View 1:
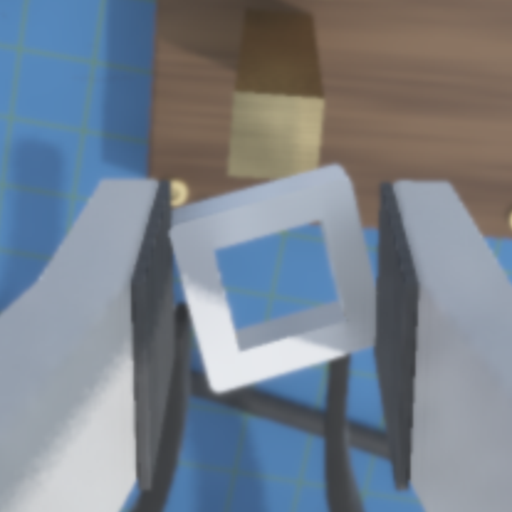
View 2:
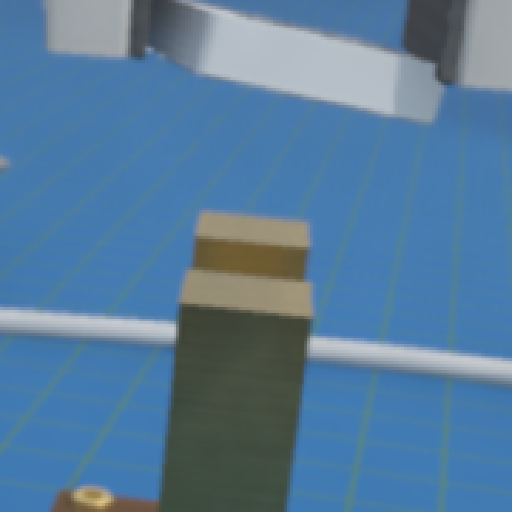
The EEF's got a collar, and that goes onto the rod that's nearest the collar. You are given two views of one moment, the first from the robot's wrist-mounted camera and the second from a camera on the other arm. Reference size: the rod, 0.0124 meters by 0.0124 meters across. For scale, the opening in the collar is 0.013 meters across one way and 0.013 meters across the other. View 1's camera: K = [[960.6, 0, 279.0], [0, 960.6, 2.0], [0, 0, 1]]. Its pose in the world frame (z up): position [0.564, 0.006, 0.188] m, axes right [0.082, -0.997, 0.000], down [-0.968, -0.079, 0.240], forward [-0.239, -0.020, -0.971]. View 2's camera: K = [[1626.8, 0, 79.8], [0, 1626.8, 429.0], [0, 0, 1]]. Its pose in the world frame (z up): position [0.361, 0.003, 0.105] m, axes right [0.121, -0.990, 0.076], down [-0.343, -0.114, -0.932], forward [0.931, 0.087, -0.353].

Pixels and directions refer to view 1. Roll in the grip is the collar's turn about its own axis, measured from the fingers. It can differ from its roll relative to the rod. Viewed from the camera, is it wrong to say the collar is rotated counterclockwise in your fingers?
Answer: No
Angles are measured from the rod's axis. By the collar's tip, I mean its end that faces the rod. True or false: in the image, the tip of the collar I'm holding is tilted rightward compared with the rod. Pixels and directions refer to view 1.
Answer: False
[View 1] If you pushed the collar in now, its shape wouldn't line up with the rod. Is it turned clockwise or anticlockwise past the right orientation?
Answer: It's turned anticlockwise past it.
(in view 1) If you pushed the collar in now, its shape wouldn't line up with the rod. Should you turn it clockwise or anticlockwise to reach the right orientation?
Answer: Turn it clockwise.
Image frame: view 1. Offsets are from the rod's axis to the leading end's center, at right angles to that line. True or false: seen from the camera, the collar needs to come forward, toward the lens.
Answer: True
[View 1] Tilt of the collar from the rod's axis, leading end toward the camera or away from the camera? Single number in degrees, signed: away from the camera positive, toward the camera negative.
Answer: 4
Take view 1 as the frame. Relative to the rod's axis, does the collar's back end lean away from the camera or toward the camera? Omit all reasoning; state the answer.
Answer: toward
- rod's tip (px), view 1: [275, 137]
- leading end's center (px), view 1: [274, 267]
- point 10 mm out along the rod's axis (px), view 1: [275, 166]
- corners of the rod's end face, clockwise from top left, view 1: [234, 91], [324, 98], [316, 182], [227, 175]
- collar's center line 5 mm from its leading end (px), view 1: [280, 286]
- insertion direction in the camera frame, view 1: [0.00, -0.24, 0.97]
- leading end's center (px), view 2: [279, 85]
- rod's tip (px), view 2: [247, 292]
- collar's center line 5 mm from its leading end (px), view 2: [294, 27]
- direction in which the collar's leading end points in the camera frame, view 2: [-0.22, 0.93, 0.28]
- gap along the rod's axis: 21.1 mm
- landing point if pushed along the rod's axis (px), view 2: [251, 316]
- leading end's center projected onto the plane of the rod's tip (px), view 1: [275, 191]
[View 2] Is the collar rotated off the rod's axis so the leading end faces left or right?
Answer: left
